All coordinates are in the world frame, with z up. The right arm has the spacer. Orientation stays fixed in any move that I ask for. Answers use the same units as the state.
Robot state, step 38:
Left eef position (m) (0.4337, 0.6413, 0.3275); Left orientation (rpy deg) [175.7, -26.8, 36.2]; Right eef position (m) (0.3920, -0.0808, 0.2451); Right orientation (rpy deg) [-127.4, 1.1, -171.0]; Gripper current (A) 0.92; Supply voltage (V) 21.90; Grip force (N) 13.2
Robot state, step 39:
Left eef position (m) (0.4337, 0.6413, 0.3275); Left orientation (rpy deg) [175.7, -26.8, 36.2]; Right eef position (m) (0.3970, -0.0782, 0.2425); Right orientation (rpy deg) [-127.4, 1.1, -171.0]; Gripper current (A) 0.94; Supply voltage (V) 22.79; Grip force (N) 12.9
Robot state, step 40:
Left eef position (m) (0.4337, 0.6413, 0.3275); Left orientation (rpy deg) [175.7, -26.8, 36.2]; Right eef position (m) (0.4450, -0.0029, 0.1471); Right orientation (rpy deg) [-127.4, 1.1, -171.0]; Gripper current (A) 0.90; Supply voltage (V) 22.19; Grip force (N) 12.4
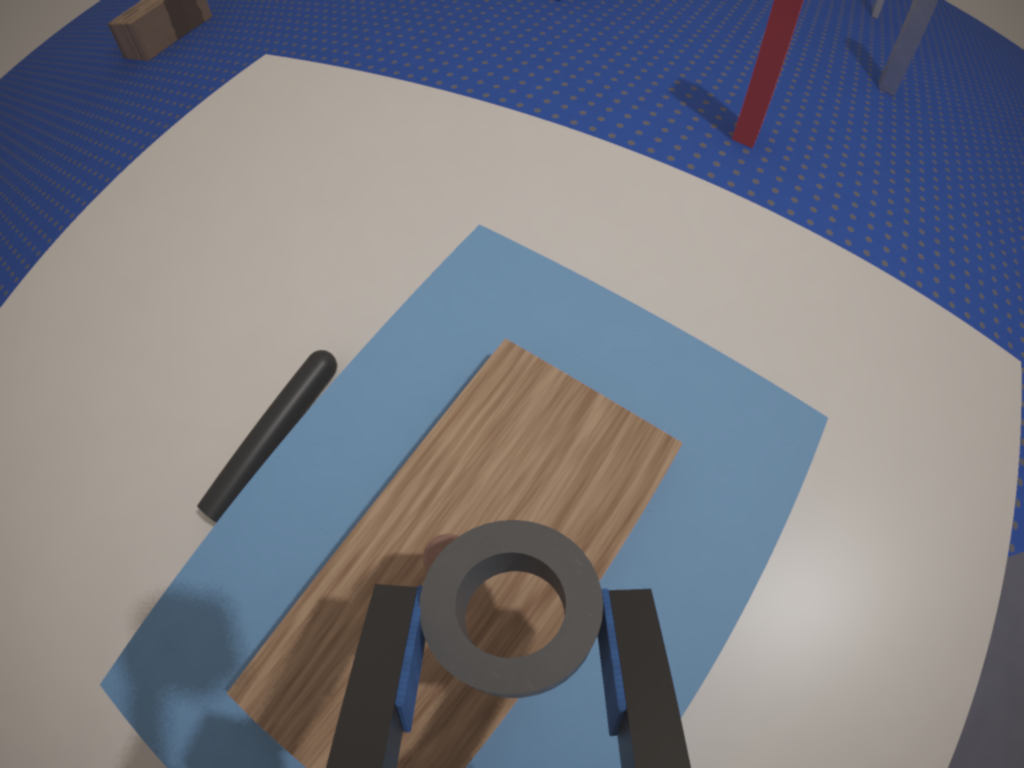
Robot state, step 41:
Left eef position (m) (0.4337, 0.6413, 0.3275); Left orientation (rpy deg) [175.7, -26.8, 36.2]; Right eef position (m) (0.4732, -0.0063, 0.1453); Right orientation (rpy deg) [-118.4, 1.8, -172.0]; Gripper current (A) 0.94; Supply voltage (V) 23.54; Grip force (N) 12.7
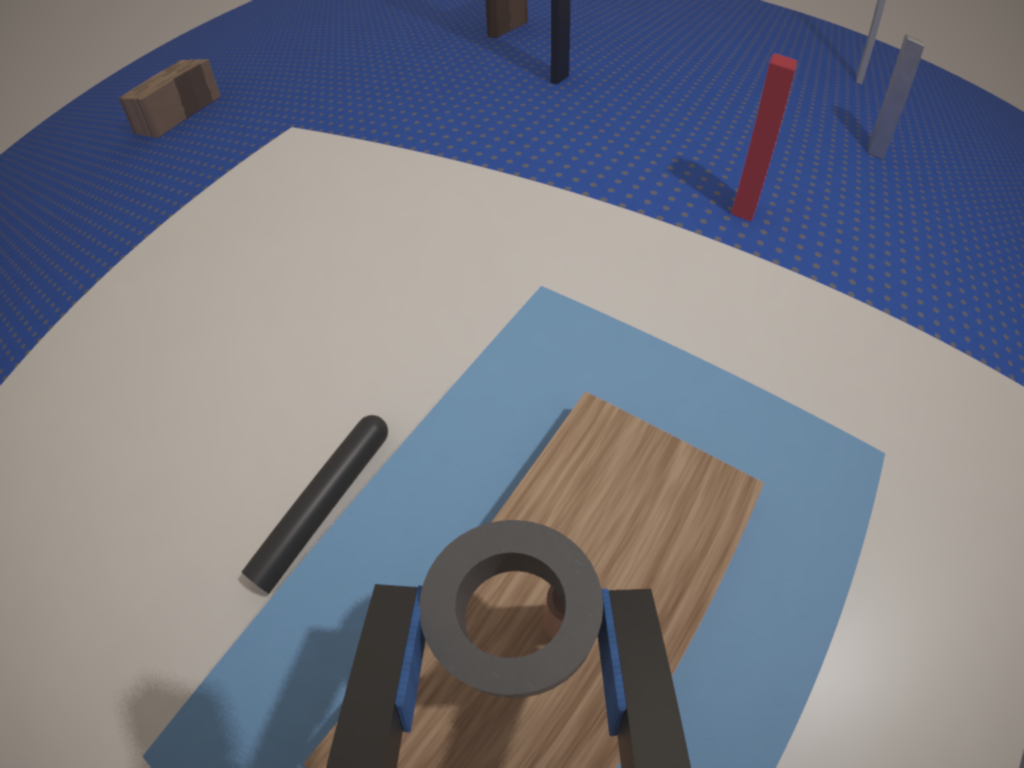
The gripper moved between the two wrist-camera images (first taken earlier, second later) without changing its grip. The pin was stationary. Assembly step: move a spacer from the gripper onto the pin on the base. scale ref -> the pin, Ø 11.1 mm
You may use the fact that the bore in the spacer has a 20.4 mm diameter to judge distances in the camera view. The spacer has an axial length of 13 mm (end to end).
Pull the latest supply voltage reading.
23.54 V
